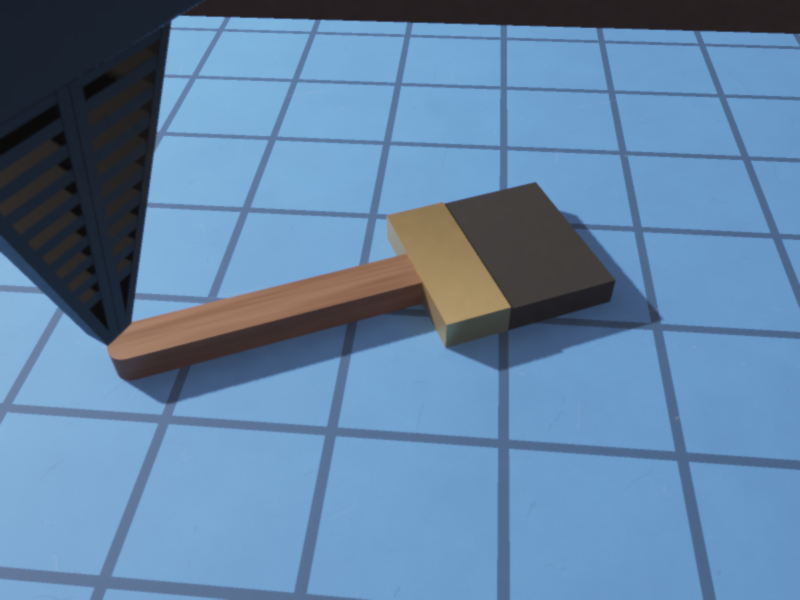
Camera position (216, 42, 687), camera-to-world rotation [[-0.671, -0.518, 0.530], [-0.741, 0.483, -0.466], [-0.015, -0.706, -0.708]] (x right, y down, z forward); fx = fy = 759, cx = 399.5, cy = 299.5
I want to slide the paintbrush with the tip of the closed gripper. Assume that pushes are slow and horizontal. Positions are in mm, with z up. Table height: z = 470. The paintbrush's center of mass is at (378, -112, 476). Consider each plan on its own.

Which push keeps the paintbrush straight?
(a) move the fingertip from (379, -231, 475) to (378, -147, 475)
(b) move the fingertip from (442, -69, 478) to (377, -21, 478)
(a)
